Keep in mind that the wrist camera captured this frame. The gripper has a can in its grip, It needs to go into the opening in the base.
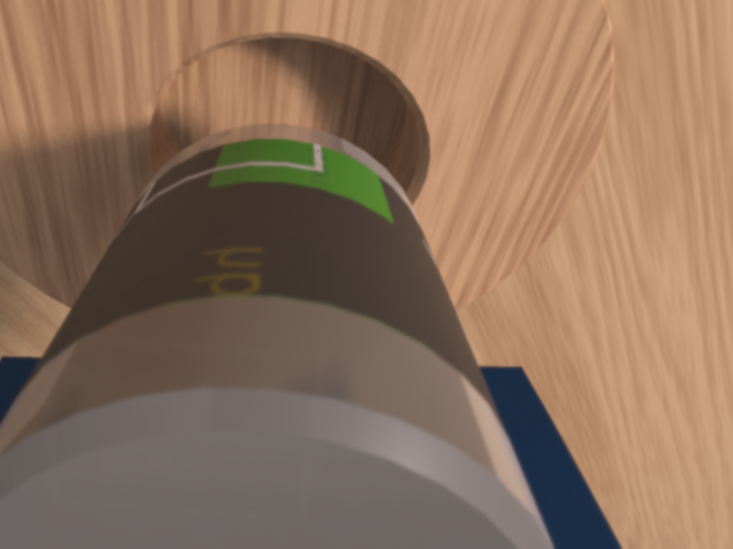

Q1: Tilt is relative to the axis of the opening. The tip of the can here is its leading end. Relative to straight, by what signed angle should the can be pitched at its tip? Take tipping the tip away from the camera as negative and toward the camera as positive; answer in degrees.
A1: +18°
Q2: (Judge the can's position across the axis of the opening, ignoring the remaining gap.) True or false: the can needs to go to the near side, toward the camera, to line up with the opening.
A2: True
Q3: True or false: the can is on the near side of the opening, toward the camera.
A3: False
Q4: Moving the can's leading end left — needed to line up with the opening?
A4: No
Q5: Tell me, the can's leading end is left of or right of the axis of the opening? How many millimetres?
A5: Left, 1 mm
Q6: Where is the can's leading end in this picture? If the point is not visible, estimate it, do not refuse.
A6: (274, 260)
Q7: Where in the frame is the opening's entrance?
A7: (282, 166)
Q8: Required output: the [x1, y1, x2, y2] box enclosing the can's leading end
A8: [140, 131, 410, 370]
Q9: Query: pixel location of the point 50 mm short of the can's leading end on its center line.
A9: (257, 475)
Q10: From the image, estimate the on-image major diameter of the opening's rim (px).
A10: 275 px
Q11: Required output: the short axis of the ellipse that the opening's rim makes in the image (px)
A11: 215 px
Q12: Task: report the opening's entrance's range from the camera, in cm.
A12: 12.8 cm
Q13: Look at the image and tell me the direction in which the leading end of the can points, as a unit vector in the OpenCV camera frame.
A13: [0.02, -0.35, 0.94]
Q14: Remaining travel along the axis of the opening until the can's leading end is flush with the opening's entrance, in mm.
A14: 20 mm
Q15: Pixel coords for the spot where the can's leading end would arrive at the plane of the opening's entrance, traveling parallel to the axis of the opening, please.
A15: (277, 193)
